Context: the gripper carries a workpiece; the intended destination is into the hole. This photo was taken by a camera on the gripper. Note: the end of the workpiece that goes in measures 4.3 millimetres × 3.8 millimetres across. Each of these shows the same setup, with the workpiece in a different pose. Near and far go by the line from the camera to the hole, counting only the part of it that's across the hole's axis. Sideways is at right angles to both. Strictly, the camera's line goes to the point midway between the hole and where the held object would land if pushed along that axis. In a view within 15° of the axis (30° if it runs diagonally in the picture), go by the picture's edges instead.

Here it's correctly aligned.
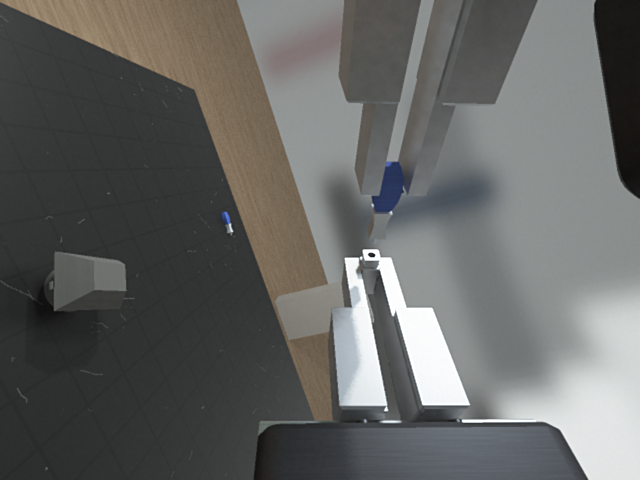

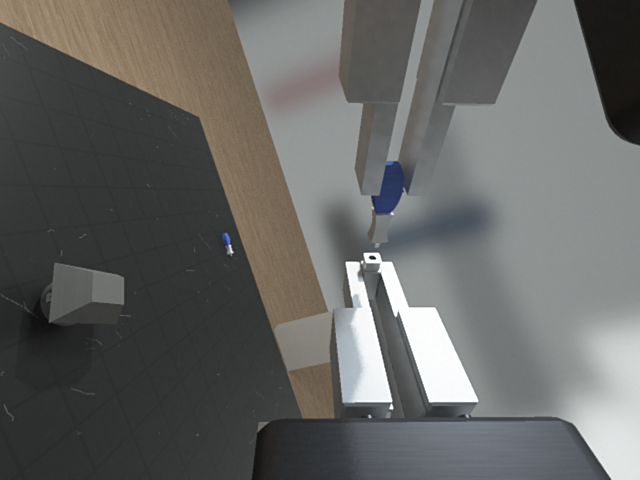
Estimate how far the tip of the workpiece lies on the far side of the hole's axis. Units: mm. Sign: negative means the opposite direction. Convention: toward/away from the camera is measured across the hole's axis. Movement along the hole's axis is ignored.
-3.4
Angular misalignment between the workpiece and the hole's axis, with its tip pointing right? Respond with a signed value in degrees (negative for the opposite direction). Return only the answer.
0.0
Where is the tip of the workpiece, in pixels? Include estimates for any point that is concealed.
(375, 245)
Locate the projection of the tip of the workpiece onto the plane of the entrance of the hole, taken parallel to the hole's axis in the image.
(372, 261)
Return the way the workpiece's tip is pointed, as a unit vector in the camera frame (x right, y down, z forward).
[-0.02, 0.81, 0.59]
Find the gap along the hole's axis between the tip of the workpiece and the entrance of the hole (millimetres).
11.3

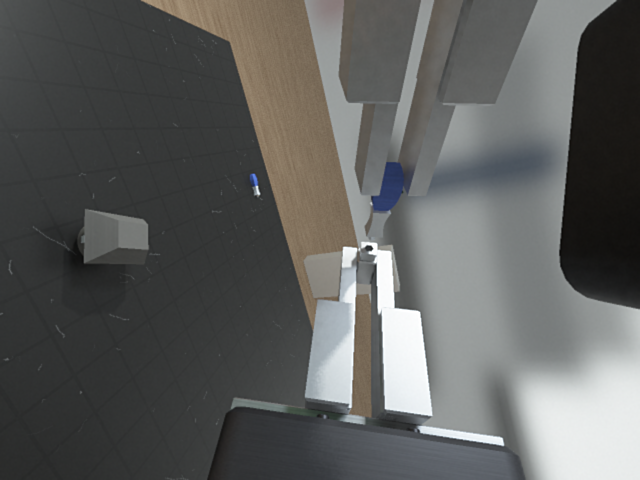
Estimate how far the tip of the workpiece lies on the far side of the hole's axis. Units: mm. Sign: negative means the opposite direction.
3.5
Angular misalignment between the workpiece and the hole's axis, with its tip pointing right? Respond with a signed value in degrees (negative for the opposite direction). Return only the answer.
-1.8
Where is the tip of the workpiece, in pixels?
(371, 238)
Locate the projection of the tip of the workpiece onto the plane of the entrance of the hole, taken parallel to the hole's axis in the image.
(370, 243)
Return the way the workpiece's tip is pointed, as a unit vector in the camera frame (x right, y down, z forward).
[-0.06, 0.71, 0.70]
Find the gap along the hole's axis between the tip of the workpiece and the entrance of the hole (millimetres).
4.1

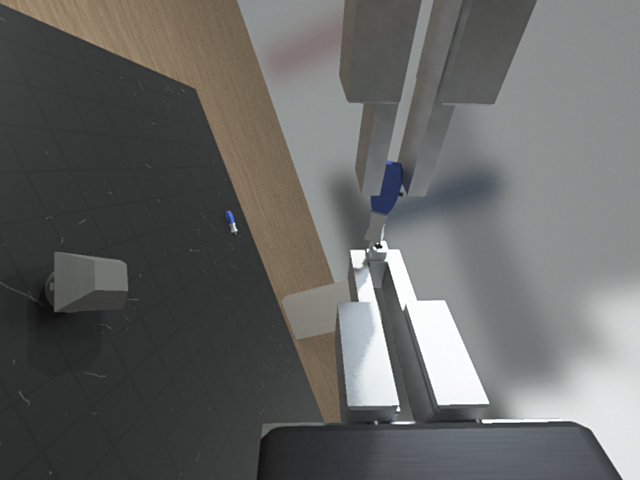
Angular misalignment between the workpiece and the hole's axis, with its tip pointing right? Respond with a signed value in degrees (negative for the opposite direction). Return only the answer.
-3.1
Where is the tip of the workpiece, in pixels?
(371, 245)
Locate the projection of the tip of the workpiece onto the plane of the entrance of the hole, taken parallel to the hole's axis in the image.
(371, 246)
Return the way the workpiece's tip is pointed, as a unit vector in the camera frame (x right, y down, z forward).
[-0.08, 0.80, 0.59]
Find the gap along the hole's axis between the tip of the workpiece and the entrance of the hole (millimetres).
0.8

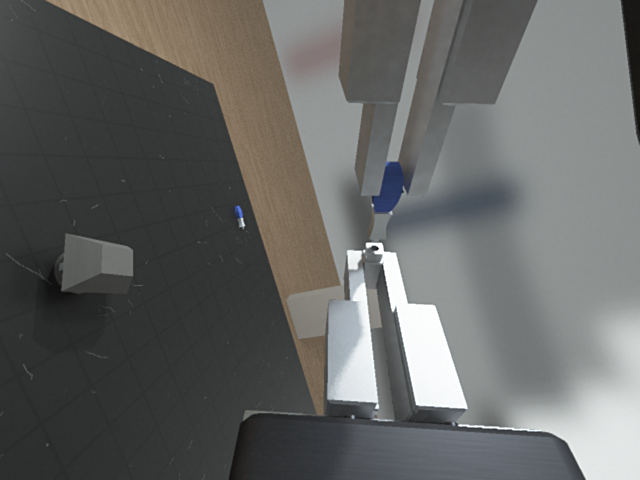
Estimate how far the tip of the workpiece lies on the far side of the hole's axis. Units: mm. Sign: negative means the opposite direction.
2.1
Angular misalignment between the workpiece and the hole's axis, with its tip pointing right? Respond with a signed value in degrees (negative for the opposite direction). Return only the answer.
0.0
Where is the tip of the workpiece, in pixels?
(374, 241)
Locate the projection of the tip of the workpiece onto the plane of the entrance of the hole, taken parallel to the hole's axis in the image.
(373, 245)
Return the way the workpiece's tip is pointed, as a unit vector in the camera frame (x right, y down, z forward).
[-0.03, 0.75, 0.66]
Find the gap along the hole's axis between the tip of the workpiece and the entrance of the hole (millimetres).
2.7

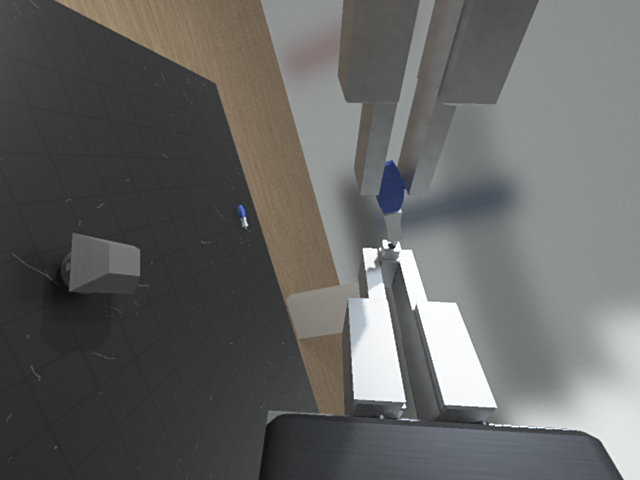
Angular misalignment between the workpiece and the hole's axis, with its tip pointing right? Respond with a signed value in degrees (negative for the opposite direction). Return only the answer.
16.8
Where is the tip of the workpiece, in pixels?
(395, 243)
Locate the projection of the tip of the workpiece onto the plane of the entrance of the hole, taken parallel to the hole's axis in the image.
(394, 246)
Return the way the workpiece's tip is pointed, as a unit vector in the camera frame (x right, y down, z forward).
[0.25, 0.78, 0.57]
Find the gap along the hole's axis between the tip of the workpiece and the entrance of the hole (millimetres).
1.7

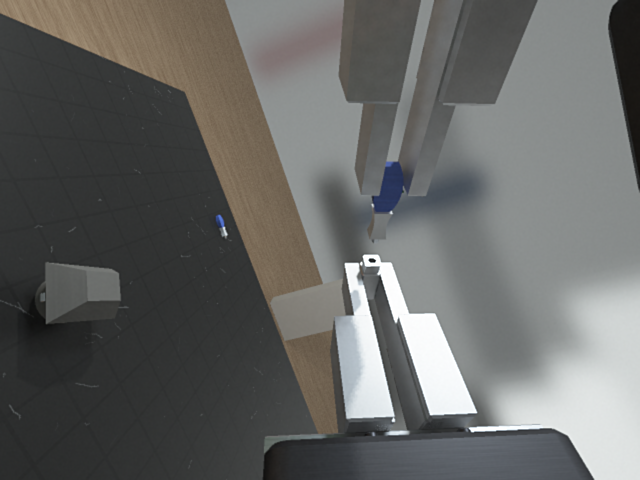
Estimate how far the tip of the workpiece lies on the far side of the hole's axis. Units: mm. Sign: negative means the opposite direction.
3.1
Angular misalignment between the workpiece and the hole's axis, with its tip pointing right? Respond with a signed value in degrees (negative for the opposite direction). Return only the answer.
0.1
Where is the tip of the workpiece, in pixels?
(374, 241)
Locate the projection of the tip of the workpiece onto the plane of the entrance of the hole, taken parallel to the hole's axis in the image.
(371, 256)
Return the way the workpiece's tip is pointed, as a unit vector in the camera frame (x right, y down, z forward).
[-0.02, 0.75, 0.66]
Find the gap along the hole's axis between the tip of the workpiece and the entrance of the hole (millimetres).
11.5

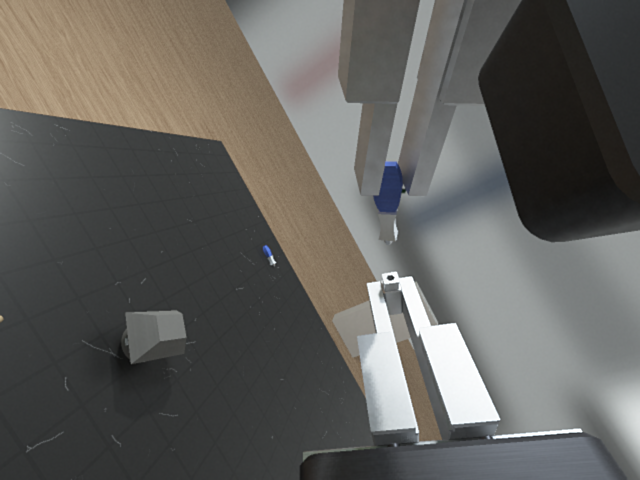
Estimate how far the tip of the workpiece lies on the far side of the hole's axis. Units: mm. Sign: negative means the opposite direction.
0.3
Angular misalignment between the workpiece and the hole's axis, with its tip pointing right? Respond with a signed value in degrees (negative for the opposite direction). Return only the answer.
-2.6
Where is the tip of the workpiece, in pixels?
(388, 243)
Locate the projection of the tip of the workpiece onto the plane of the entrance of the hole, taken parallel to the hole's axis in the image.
(390, 277)
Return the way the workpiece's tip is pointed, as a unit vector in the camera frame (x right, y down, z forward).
[0.16, 0.77, 0.61]
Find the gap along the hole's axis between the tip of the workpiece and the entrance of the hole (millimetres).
27.0
